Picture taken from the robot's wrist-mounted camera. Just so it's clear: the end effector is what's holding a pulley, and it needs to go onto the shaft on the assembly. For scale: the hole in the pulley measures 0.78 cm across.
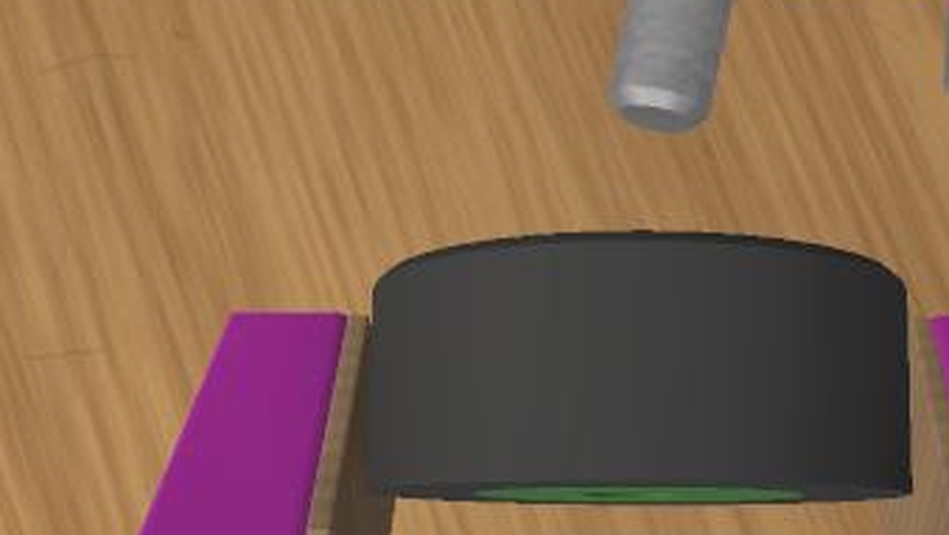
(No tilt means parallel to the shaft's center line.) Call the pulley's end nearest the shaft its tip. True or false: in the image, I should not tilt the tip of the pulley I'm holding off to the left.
True
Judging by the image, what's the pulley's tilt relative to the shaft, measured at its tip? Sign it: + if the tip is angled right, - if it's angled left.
-12°
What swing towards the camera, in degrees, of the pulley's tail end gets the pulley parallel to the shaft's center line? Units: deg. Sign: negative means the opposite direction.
0
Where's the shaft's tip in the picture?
(655, 119)
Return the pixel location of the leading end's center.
(638, 287)
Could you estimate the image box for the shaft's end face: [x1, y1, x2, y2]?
[618, 104, 692, 132]
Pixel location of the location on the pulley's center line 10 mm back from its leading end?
(638, 427)
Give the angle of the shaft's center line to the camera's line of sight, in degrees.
72 degrees
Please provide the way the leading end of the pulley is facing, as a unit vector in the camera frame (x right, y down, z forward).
[0.00, -0.99, 0.14]
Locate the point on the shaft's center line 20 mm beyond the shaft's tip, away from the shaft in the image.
(597, 386)
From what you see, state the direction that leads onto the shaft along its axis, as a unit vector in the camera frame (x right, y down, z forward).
[0.21, -0.97, 0.15]
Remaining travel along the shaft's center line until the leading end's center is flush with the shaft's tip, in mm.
12.5 mm
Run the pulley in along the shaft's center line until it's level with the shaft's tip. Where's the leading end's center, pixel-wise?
(674, 120)
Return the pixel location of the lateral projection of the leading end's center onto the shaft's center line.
(619, 284)
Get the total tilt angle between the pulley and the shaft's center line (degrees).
12 degrees
